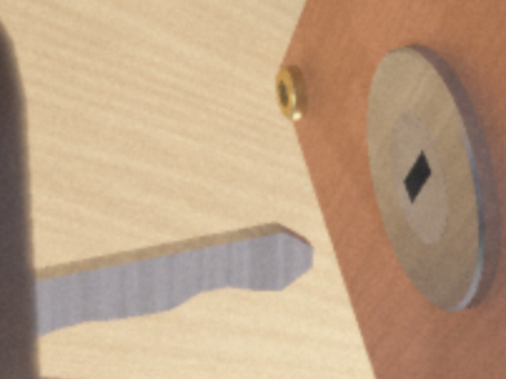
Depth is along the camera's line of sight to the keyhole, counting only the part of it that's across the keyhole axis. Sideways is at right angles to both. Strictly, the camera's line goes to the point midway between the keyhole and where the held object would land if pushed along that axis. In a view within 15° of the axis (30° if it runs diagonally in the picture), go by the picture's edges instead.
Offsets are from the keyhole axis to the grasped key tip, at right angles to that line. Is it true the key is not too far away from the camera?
Yes
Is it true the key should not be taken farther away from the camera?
No
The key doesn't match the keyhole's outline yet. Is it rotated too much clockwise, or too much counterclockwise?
It's rotated too much counterclockwise.
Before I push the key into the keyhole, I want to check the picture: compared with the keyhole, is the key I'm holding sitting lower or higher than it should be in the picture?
lower
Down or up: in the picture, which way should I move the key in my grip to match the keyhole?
up
